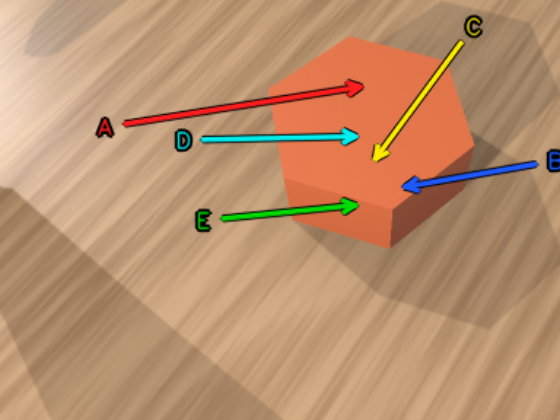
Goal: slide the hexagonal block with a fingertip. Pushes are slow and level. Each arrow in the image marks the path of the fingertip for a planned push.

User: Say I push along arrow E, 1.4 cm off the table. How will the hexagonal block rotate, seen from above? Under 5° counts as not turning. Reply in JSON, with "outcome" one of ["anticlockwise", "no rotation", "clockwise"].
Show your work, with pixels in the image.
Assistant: The push goes from (223, 218) to (355, 205).
In the image, it goes mostly right.
The center of mass is at (369, 140).
The push's line passes below the center of mass.
Pushing right, below the center of mass, turns it counterclockwise.
Answer: {"outcome": "anticlockwise"}
